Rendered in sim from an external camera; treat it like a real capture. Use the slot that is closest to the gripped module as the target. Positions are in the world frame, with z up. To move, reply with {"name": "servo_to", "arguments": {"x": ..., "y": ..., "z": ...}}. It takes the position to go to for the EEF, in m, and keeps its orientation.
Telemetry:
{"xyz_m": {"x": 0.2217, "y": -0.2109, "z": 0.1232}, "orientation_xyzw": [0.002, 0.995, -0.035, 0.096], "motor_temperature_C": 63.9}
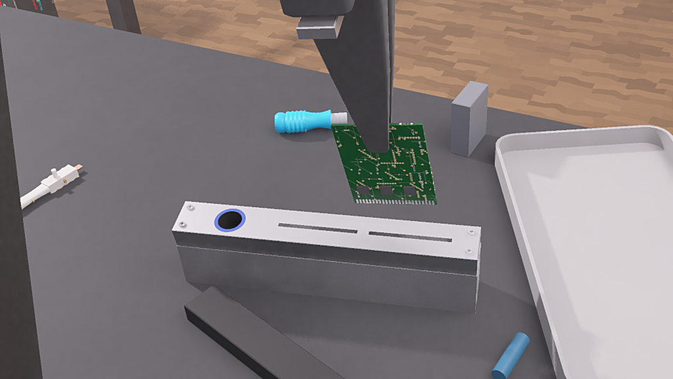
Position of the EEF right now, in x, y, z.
{"x": 0.2217, "y": -0.2109, "z": 0.1232}
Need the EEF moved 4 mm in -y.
{"name": "servo_to", "arguments": {"x": 0.2217, "y": -0.2149, "z": 0.1232}}
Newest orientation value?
[0.002, 0.995, -0.035, 0.096]
